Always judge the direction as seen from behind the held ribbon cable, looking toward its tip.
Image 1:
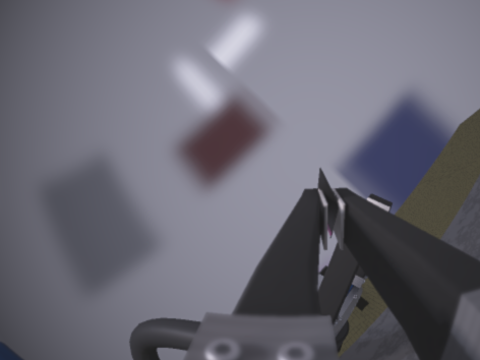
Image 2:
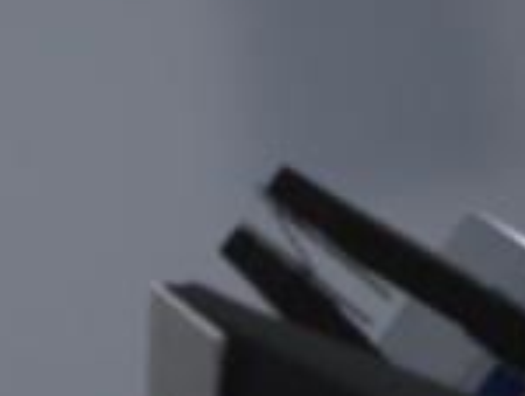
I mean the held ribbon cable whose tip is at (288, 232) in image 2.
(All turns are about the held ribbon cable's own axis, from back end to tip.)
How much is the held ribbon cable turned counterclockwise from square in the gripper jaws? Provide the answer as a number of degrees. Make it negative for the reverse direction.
+19
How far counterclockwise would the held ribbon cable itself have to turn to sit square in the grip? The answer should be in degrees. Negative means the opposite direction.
-19
